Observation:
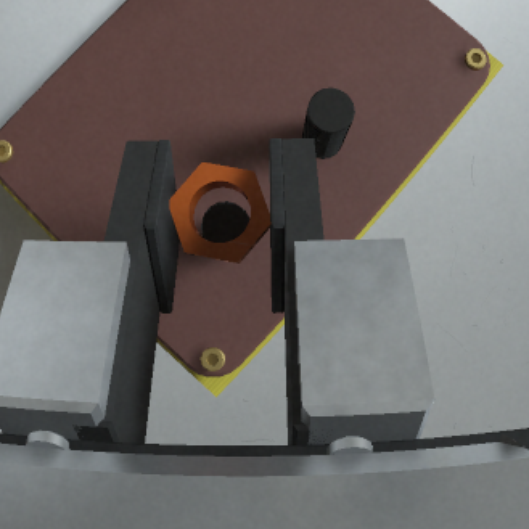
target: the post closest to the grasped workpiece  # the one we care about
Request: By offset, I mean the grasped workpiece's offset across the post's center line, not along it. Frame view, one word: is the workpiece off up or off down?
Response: up
